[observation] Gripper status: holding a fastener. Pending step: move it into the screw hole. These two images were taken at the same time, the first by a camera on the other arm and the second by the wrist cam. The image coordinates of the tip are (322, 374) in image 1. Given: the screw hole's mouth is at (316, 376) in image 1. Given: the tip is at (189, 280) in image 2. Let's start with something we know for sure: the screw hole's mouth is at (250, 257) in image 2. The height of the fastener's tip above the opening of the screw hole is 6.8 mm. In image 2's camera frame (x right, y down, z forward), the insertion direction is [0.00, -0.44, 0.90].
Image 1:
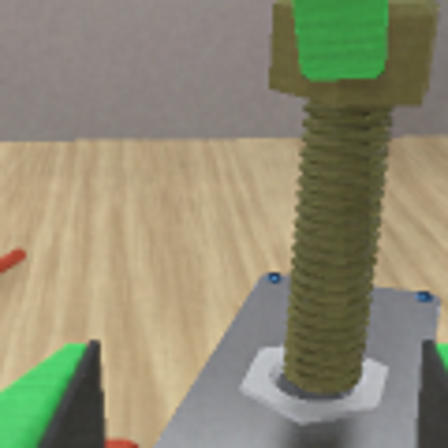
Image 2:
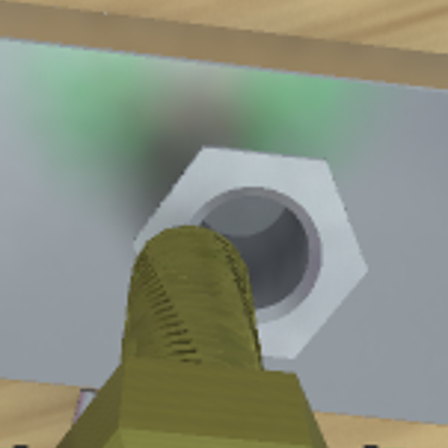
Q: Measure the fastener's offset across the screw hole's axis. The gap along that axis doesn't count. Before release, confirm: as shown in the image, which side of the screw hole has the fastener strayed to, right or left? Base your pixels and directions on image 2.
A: Left
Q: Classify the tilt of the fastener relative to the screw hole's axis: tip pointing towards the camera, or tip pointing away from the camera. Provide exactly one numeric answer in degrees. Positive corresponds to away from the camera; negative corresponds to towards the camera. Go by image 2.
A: -1
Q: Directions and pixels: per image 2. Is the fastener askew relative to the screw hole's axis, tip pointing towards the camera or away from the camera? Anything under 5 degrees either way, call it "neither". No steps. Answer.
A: neither
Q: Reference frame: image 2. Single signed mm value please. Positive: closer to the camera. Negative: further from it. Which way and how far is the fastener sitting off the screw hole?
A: -1.1
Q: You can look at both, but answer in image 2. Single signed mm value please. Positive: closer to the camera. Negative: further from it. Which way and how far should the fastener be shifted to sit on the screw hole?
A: 1.1
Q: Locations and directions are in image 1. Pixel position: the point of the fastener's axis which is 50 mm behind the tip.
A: (341, 178)
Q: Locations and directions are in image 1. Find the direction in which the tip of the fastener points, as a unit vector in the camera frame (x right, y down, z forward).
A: [-0.05, 0.88, 0.46]
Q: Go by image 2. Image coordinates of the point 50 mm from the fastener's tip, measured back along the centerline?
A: (192, 414)
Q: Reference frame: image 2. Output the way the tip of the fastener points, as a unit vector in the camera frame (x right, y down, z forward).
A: [-0.01, -0.46, 0.89]
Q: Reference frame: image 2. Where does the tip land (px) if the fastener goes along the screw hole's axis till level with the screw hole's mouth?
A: (189, 268)
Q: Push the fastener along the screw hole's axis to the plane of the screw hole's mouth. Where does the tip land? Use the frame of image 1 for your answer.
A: (320, 398)
